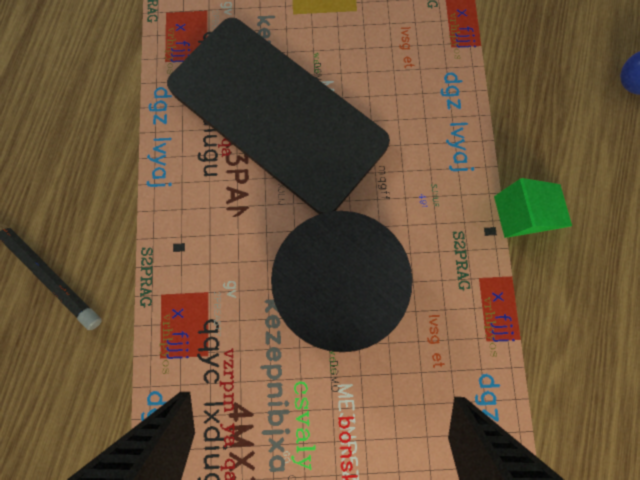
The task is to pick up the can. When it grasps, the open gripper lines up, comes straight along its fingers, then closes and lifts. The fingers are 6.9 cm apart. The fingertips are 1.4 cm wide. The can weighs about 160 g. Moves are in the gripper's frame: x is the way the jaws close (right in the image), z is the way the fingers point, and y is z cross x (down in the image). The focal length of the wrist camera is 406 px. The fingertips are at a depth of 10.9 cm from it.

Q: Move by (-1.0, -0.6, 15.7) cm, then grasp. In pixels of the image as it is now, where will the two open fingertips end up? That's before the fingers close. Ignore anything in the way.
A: (252, 218) and (362, 220)

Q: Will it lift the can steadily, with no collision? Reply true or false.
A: false
